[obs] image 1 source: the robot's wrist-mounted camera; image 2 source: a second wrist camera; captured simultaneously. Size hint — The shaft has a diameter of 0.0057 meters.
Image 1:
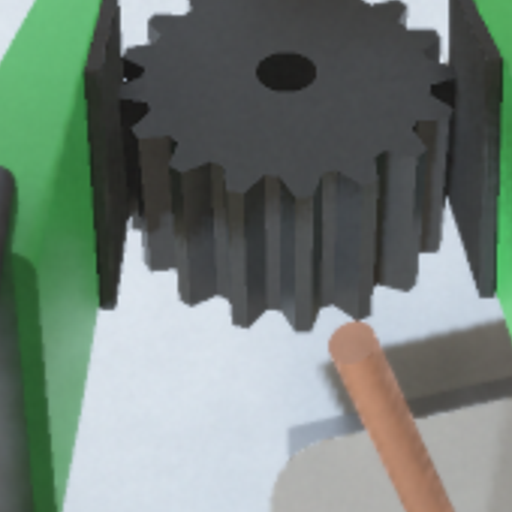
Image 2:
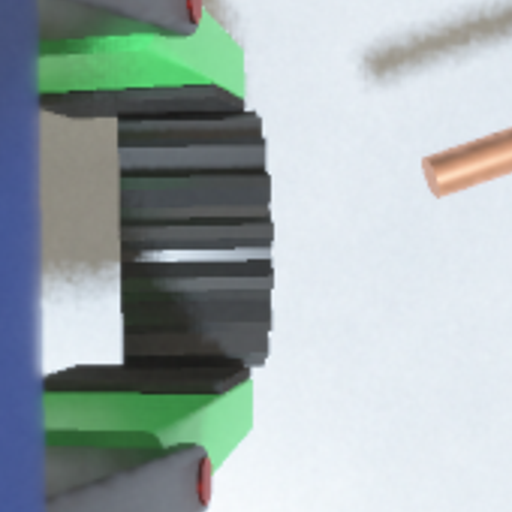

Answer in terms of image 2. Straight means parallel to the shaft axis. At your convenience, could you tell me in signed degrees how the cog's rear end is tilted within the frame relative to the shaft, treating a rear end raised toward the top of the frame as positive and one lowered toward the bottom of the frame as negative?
+17.8°
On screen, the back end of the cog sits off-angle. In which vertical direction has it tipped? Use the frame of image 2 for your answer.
Up
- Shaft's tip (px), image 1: (352, 342)
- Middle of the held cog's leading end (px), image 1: (287, 202)
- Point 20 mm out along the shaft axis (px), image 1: (298, 227)
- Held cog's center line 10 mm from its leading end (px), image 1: (286, 132)
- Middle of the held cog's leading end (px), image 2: (258, 237)
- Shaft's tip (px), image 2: (430, 178)
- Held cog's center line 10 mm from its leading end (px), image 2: (181, 239)
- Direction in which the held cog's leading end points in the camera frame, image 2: [1.00, -0.02, 0.03]
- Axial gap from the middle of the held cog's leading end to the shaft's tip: 23.9 mm
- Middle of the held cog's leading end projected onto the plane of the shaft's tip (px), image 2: (430, 178)
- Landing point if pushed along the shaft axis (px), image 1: (351, 341)
